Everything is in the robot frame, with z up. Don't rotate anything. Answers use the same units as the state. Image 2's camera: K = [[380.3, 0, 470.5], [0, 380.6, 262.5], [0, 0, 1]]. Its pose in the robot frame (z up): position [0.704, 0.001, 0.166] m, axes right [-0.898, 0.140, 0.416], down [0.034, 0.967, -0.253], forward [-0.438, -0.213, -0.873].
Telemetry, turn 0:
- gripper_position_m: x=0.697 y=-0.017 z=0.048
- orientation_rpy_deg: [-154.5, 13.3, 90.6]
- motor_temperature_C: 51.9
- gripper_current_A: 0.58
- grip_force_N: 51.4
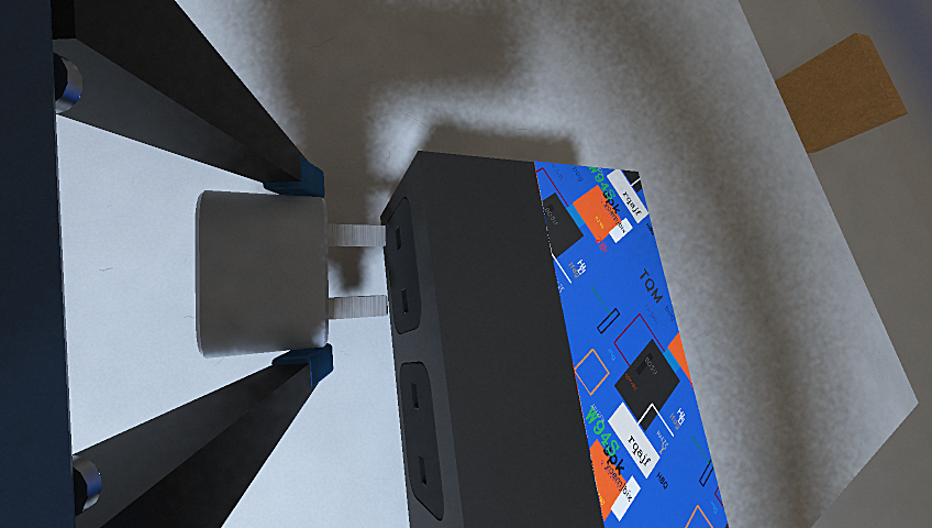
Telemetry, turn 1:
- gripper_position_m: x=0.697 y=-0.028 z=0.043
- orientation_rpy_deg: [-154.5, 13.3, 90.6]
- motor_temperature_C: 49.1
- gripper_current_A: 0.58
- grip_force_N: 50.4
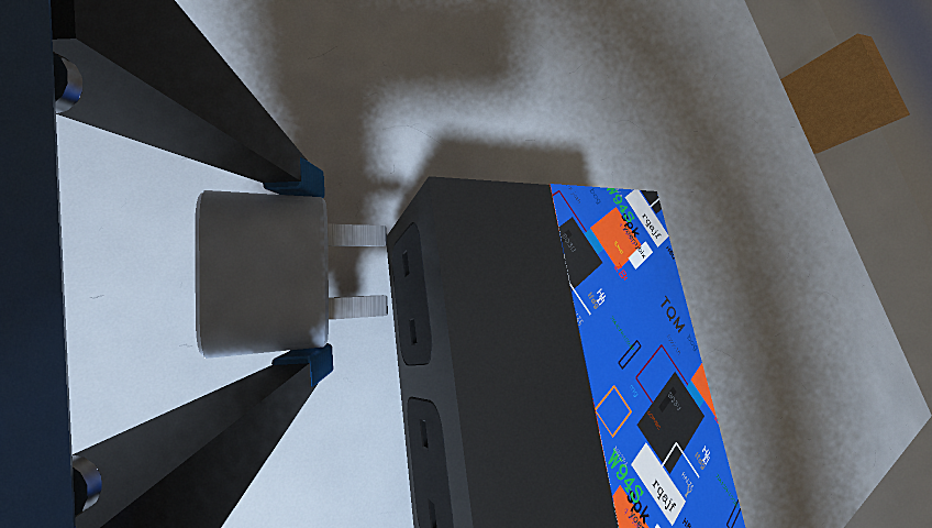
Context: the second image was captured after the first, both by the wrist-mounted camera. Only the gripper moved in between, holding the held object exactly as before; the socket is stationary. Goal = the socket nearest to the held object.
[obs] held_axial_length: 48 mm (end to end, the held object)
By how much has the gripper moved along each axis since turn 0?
x=0.000 y=-0.011 z=-0.005
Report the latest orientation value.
[-154.5, 13.3, 90.6]
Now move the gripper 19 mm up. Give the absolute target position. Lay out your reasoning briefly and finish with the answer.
Now at x=0.697 y=-0.028 z=0.043
Move by x=0.000 y=0.000 z=0.019
x: 0.697 + 0.000 = 0.697
y: -0.028 + 0.000 = -0.028
z: 0.043 + 0.019 = 0.062
So: x=0.697 y=-0.028 z=0.062
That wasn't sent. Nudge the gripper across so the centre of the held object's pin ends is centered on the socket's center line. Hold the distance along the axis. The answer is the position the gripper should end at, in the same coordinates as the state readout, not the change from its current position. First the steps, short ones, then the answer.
Now at x=0.697 y=-0.028 z=0.043
Move by x=0.000 y=0.009 z=0.001
x: 0.697 + 0.000 = 0.697
y: -0.028 + 0.009 = -0.019
z: 0.043 + 0.001 = 0.044
So: x=0.697 y=-0.019 z=0.044
